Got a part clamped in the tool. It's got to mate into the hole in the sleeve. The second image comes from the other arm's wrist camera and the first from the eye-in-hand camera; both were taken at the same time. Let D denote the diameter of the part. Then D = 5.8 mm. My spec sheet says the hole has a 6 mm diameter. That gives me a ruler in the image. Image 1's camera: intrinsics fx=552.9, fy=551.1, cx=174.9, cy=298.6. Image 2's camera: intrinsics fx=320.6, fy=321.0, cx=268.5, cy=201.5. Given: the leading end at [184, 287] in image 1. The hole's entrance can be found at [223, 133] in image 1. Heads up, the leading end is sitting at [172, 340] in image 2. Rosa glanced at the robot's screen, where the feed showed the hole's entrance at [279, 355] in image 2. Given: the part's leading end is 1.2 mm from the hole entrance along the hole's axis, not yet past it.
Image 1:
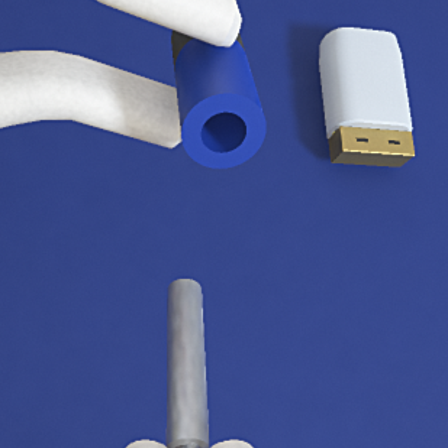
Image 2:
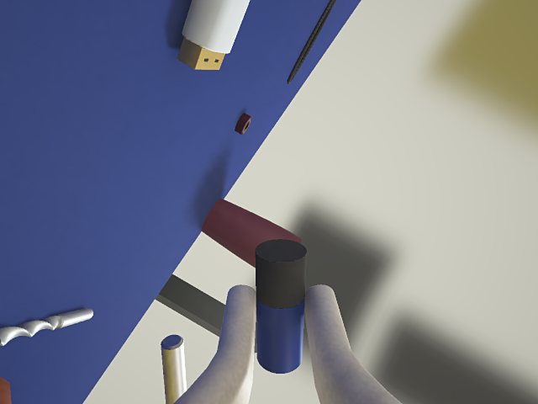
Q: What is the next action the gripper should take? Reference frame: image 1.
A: Swing the part's tail end 3° right, pivoting on its leading end. Move the part 8.6 mm right and 27.7 mm to the near side. Then push it straight in.
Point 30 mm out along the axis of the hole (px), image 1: [258, 305]
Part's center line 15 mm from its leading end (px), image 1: [185, 361]
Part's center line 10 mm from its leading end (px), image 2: [174, 371]
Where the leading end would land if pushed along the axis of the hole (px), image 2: [171, 336]
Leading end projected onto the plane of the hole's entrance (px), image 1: [183, 282]
